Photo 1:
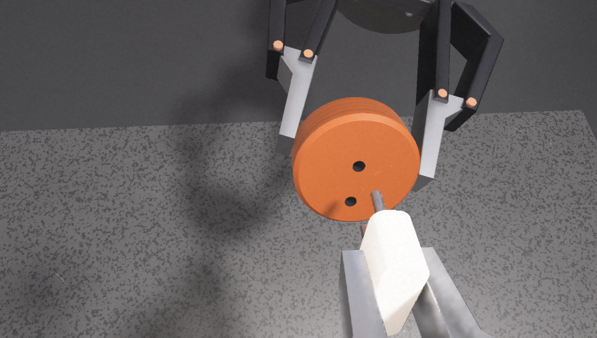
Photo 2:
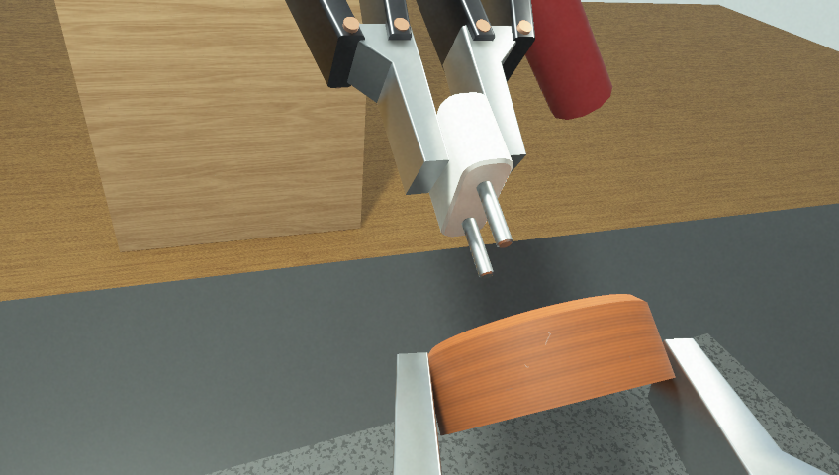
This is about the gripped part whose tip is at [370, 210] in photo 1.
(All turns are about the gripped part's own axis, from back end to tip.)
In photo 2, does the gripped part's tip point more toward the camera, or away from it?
Toward
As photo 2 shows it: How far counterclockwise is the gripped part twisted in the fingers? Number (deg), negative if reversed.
6
